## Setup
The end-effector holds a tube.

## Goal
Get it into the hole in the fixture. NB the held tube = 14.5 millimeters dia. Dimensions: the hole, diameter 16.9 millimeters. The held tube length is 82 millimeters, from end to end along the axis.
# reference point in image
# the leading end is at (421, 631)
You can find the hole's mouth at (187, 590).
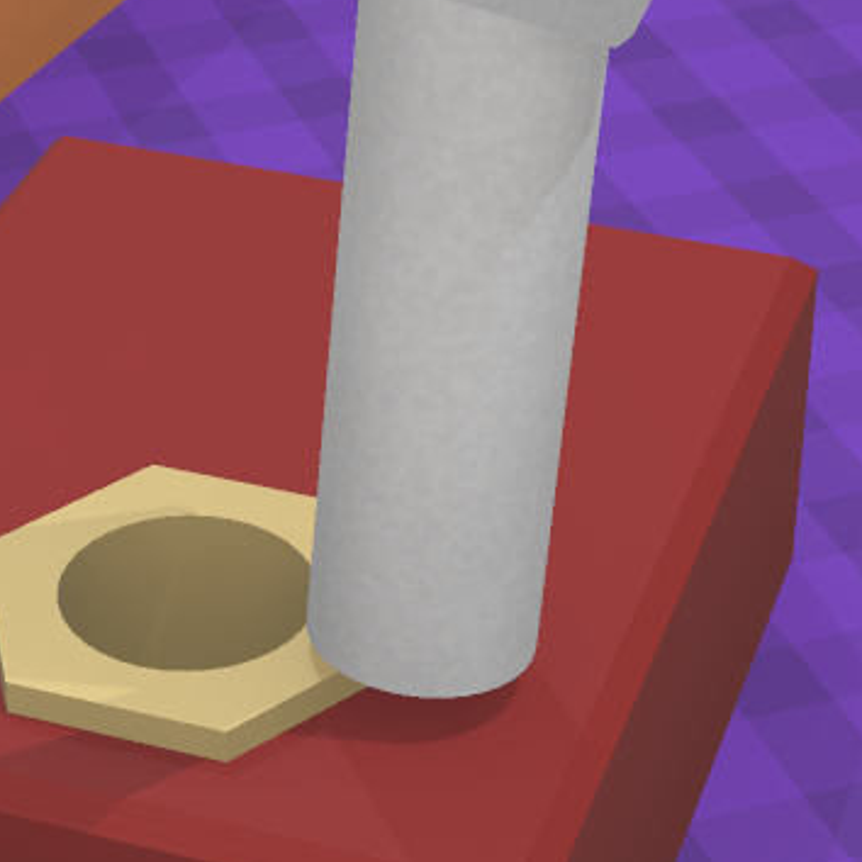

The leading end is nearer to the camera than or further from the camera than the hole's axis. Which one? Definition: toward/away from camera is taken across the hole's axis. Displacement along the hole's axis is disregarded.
nearer
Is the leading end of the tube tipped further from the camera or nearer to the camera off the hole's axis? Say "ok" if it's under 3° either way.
nearer
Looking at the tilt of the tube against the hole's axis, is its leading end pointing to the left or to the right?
left
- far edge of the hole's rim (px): (190, 515)
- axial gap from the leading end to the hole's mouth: 1 mm
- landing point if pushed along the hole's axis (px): (420, 641)
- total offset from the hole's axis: 16 mm
